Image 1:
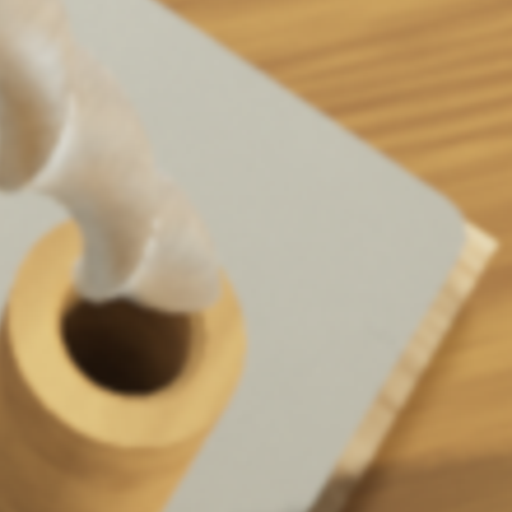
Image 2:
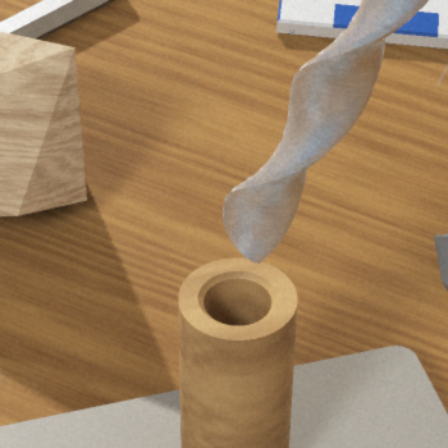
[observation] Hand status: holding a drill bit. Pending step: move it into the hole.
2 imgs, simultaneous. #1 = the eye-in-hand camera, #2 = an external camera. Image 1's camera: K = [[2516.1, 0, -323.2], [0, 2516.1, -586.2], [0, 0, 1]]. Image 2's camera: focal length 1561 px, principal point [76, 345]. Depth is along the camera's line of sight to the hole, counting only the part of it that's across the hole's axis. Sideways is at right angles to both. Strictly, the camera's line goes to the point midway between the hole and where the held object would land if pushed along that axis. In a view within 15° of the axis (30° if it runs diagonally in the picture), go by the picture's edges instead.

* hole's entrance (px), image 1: [127, 325]
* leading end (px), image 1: [153, 274]
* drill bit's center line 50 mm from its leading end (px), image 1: [8, 67]
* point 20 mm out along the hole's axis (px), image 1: [171, 232]
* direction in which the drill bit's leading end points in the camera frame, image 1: [0.33, 0.53, 0.78]
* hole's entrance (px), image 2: [237, 298]
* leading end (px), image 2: [242, 236]
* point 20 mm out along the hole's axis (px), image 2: [239, 205]
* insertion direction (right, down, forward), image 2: [0.06, 0.70, 0.71]
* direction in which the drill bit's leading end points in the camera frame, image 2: [-0.28, 0.55, 0.79]
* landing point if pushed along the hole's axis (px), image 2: [241, 296]
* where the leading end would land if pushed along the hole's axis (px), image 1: [124, 333]
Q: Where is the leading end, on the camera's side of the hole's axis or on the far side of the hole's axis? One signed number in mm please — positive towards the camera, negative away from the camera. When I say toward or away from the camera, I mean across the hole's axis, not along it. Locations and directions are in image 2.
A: 0
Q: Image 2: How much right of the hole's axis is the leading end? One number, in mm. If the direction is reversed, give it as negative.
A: 1
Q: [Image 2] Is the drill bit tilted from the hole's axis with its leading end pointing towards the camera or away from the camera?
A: away
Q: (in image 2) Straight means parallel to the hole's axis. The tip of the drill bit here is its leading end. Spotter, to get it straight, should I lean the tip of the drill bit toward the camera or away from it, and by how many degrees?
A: Toward the camera, 8°
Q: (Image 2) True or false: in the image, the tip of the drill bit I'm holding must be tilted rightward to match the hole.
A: True
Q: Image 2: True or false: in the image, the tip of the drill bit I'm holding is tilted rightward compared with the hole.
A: False
